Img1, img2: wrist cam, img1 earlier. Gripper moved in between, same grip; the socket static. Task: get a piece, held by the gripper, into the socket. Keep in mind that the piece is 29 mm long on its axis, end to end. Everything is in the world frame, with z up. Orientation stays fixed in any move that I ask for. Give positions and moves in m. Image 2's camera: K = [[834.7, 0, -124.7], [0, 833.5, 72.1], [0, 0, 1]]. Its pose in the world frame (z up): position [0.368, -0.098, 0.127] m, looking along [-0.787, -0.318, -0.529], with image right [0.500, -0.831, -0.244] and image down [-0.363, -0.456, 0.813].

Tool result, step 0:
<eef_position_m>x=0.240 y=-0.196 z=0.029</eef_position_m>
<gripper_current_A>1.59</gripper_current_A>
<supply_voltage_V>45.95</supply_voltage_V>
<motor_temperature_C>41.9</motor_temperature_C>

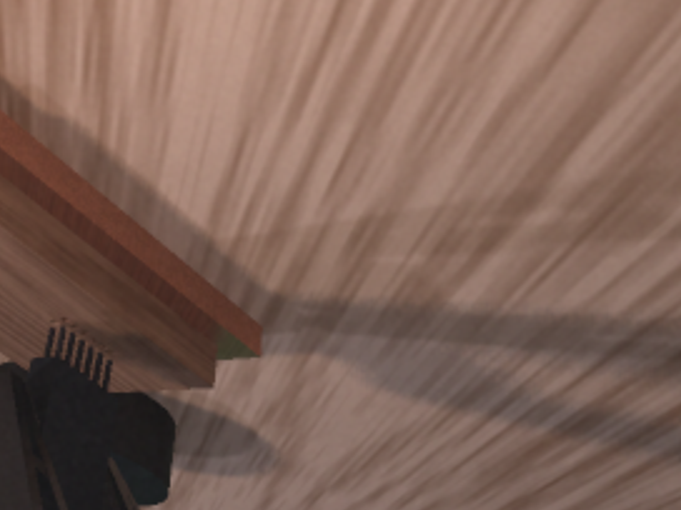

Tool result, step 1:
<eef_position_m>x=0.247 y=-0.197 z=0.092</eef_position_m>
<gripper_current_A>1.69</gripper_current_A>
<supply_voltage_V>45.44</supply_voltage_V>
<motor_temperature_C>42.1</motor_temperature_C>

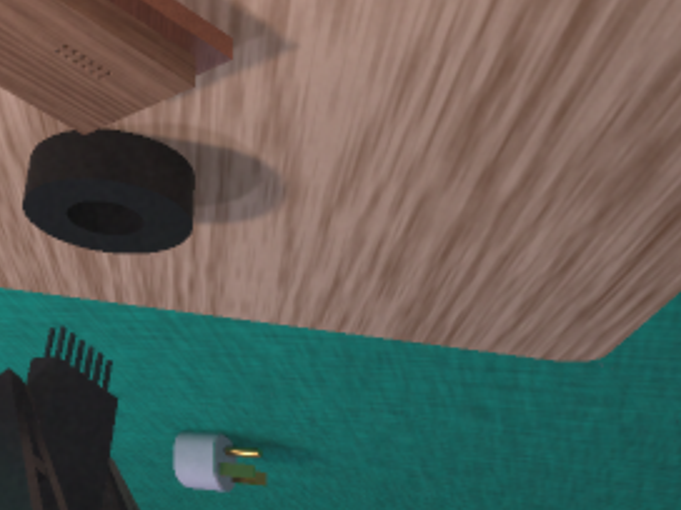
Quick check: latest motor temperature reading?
42.1 C
